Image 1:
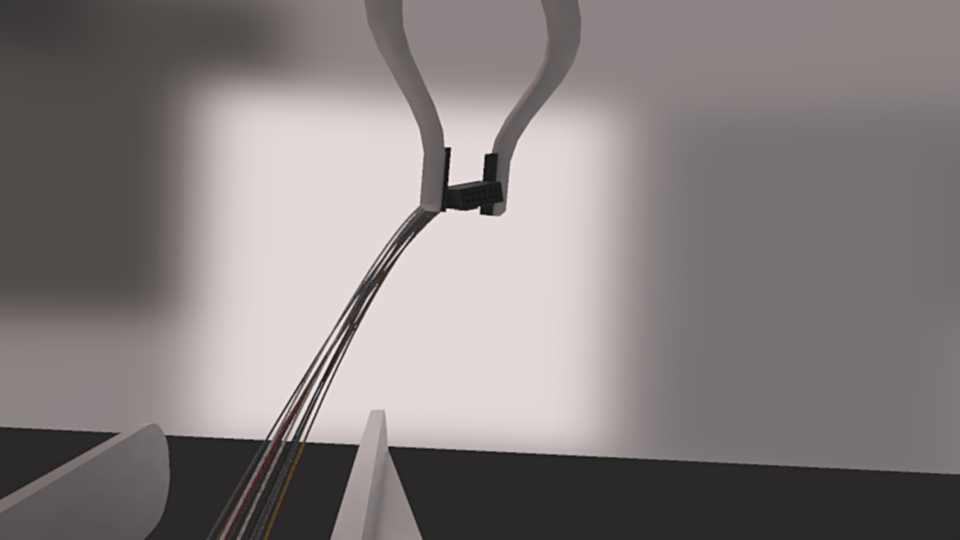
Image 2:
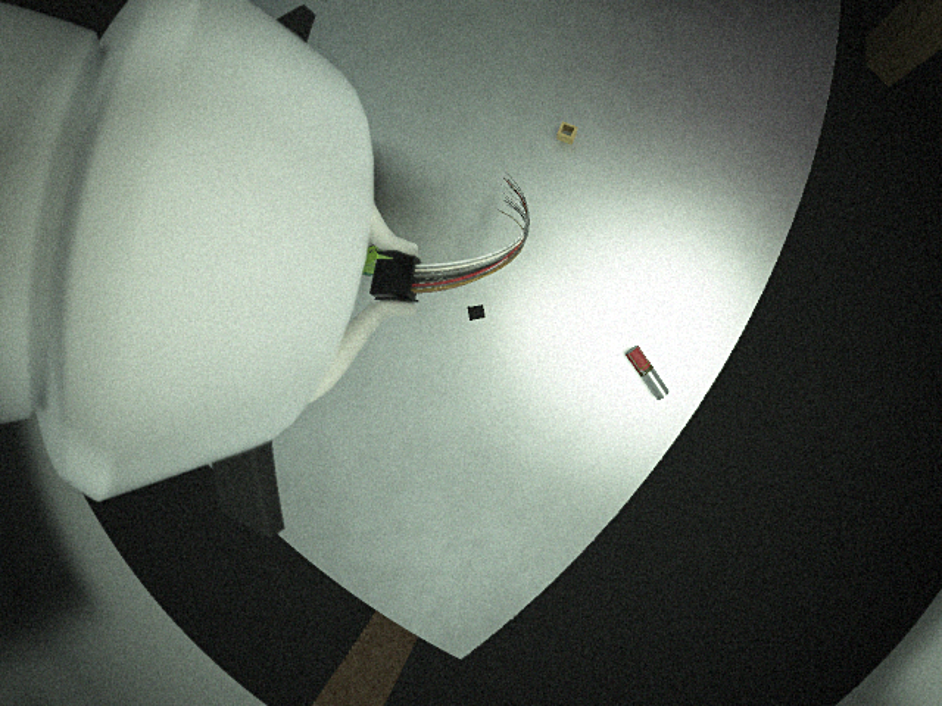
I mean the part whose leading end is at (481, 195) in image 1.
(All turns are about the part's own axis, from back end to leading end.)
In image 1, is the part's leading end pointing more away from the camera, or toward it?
toward

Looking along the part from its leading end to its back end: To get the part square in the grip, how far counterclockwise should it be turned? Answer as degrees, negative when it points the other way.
-14

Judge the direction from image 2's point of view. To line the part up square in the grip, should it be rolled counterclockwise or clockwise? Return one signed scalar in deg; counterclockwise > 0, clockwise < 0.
14

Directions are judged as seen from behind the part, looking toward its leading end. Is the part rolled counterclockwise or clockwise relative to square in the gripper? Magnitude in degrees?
clockwise, 14°

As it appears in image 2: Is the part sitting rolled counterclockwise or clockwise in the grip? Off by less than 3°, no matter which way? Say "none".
clockwise
